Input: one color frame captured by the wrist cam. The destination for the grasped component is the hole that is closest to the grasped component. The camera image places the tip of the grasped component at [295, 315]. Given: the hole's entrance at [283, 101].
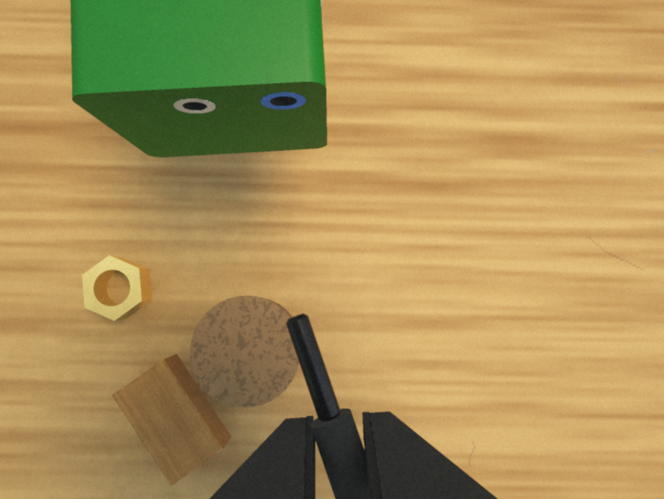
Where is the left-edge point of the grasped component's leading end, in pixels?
[287, 318]
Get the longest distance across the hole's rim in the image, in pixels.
27 px
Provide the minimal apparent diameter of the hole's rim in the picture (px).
10 px
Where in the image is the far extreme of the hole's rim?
[283, 106]
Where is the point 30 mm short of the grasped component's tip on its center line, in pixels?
[354, 486]
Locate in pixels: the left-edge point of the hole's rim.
[269, 101]
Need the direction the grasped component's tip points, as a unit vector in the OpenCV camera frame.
[-0.33, -0.94, 0.04]
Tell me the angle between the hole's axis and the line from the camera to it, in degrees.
69.0 degrees
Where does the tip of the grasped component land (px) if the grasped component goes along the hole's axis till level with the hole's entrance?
[283, 102]
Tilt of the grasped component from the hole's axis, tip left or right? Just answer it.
Left
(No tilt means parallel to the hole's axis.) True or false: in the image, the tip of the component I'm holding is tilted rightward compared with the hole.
False
